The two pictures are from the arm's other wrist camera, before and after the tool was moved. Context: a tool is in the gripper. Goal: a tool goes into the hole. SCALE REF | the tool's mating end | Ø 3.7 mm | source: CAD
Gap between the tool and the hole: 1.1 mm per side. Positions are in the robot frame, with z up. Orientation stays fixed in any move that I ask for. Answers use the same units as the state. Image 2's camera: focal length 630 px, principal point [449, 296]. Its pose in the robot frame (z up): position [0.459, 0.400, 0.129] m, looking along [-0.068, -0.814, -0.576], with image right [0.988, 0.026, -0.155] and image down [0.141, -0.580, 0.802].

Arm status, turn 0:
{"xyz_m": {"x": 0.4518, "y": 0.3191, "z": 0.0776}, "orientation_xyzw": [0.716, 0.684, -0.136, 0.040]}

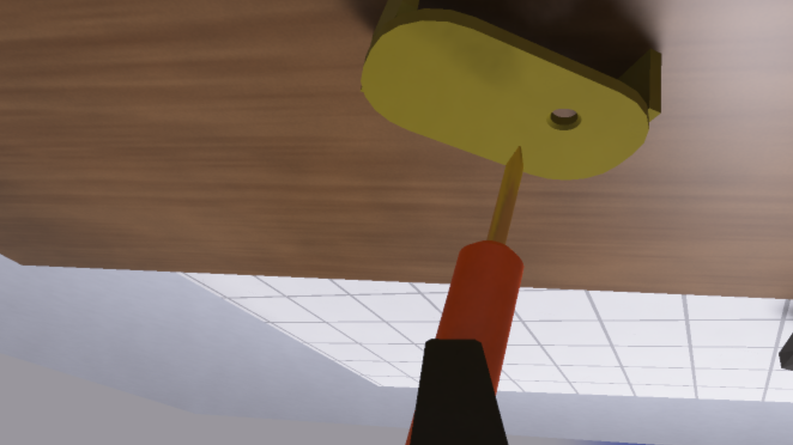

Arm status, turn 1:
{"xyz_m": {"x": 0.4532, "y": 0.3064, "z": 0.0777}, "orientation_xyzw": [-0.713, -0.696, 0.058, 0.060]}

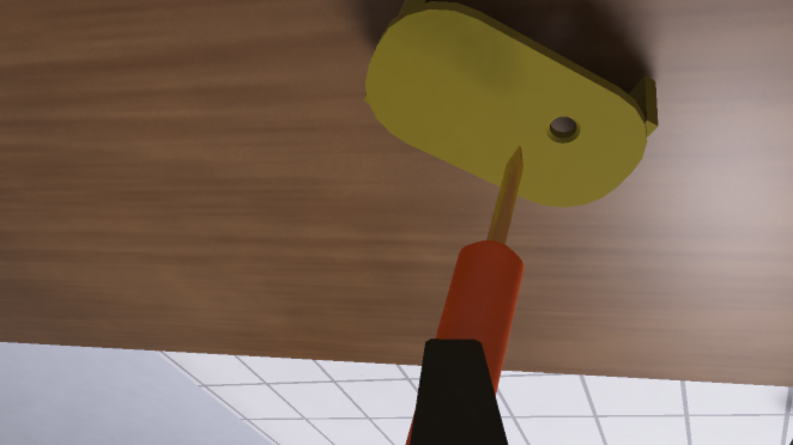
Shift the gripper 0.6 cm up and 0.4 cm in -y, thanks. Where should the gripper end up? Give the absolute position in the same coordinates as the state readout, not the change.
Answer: {"x": 0.4532, "y": 0.3024, "z": 0.0837}
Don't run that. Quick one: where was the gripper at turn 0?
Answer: {"x": 0.4518, "y": 0.3191, "z": 0.0776}
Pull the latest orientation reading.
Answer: [-0.713, -0.696, 0.058, 0.060]
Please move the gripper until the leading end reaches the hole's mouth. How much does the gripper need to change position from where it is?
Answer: {"x": 0.0087, "y": -0.0016, "z": -0.0091}
